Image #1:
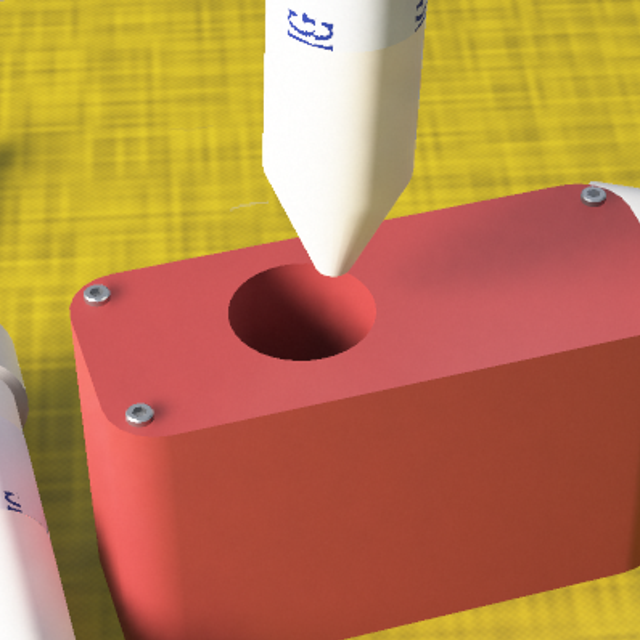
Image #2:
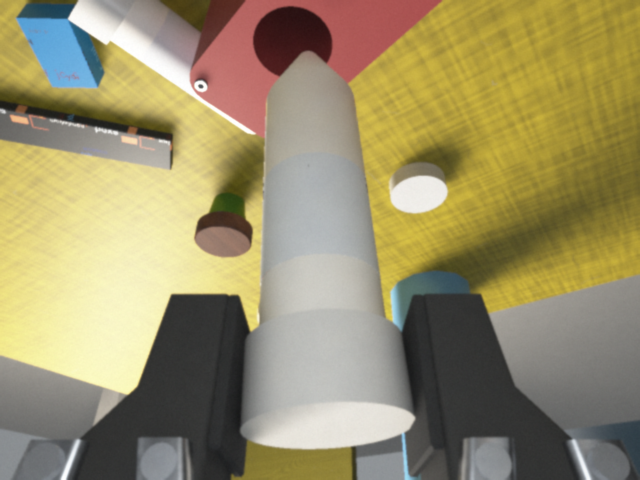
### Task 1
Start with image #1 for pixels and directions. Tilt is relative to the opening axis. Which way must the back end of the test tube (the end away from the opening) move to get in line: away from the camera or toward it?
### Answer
Away from the camera

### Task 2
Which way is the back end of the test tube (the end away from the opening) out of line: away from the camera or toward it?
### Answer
Toward it

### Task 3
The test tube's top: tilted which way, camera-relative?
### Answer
Toward the camera.

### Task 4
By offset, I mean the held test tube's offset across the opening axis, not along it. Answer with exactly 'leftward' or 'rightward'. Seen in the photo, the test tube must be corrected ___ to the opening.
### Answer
leftward

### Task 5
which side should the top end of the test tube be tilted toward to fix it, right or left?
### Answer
left

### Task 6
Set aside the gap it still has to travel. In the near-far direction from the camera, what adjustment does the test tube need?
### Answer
Move it farther from the camera.

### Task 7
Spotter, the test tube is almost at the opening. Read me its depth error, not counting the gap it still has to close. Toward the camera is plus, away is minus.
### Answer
+1.0 mm
